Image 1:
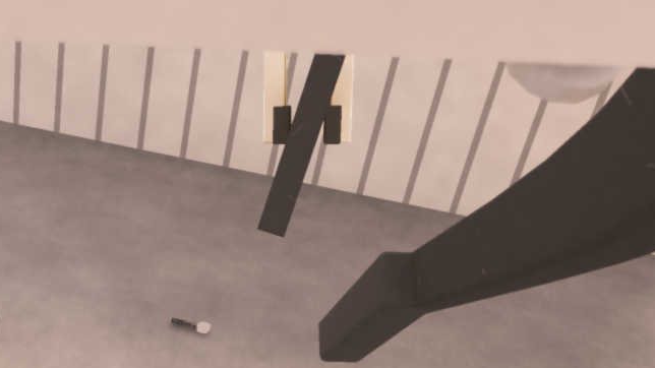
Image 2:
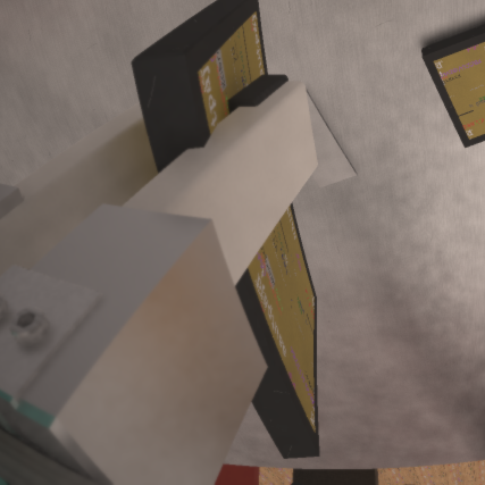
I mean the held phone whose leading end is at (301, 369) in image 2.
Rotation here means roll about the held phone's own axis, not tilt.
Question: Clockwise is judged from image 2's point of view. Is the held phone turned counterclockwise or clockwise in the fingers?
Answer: counterclockwise
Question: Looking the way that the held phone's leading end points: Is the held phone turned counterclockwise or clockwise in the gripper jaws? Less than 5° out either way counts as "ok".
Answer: counterclockwise
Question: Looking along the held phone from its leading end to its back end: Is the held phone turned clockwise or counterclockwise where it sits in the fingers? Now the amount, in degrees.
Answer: 17° clockwise
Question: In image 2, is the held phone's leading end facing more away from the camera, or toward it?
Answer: away
